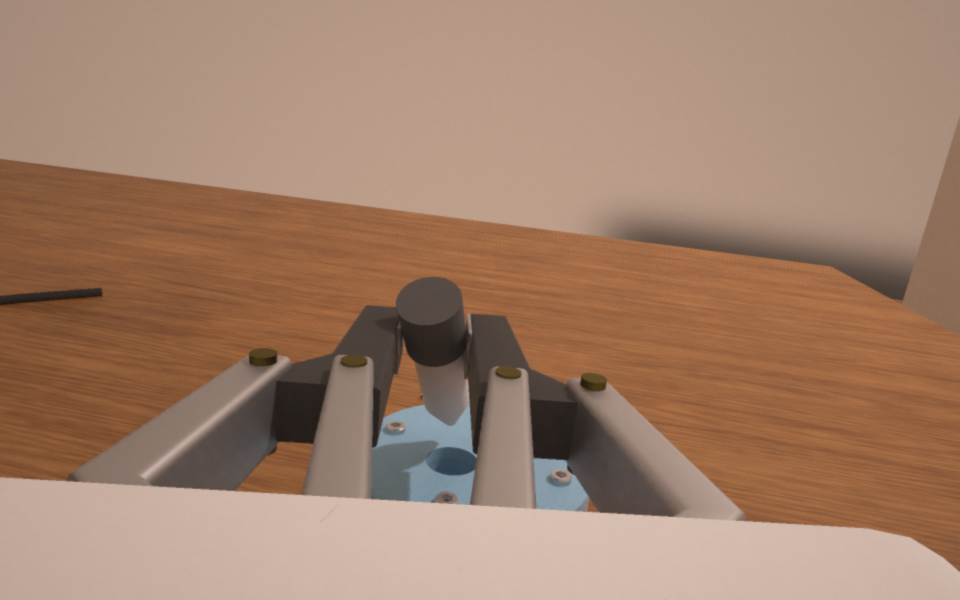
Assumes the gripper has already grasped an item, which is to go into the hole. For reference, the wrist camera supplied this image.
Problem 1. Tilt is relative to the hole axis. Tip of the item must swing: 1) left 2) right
1
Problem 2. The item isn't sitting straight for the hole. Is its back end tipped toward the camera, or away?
Toward
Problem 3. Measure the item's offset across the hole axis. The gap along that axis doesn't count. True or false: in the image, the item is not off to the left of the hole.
False
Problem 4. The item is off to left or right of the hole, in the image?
Left
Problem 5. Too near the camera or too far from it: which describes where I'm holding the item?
Too far from it.
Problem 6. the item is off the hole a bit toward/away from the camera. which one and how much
away, 10 mm
